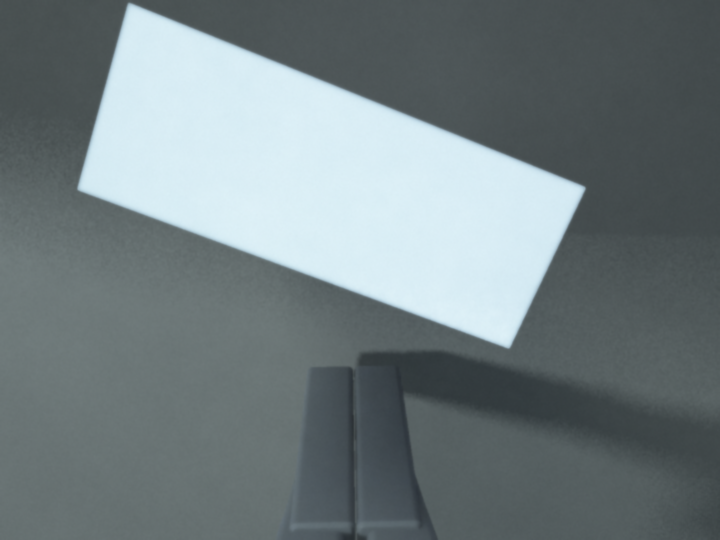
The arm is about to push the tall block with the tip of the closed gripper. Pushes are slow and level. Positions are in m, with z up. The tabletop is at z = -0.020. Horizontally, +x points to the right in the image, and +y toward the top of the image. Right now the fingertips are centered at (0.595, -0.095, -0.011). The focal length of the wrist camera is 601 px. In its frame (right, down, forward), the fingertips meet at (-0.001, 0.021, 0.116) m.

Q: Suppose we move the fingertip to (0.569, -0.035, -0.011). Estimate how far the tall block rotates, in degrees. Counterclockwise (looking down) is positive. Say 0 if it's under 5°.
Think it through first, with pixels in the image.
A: The push goes from (353, 380) to (202, 56).
In the image, it goes mostly up.
The center of mass is at (339, 162). Projected to the push's height, it's at (341, 153).
The push's line passes left of the center of mass.
Pushing up, left of the center of mass, turns it clockwise.
Answer: -34

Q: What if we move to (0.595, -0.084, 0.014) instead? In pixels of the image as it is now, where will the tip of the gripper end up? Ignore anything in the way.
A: (354, 381)
